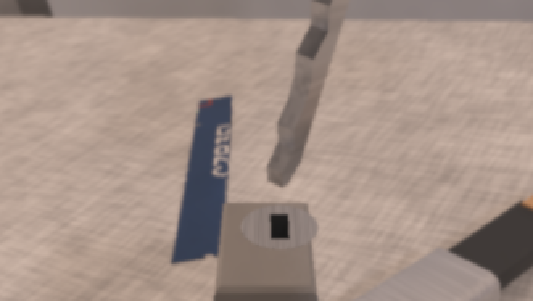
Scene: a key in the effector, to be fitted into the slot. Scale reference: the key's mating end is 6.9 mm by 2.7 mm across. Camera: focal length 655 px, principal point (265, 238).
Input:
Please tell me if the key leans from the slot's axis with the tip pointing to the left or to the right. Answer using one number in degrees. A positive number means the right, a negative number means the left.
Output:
-14
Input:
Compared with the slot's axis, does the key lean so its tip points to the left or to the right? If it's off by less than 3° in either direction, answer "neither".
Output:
left
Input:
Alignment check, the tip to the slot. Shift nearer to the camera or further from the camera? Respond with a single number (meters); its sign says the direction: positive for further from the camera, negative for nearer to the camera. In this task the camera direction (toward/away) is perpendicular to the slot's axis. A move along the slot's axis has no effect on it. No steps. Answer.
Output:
0.0046
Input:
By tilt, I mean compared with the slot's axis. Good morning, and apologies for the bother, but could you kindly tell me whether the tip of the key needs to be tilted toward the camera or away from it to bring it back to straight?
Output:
Away
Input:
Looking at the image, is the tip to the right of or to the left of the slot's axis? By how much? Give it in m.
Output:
0.0004 m left
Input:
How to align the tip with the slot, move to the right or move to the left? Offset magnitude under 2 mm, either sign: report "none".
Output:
none
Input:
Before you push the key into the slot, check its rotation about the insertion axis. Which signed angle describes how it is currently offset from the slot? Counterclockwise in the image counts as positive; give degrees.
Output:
-29°
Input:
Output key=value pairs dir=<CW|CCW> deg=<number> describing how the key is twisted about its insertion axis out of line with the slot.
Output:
dir=CW deg=29
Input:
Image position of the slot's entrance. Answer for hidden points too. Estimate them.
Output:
(279, 226)
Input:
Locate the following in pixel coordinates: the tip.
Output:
(277, 182)
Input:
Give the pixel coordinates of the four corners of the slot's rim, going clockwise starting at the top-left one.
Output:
(270, 214), (288, 214), (289, 239), (270, 239)
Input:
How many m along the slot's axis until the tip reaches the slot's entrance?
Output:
0.0113 m
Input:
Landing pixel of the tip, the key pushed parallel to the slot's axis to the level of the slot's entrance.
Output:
(277, 242)
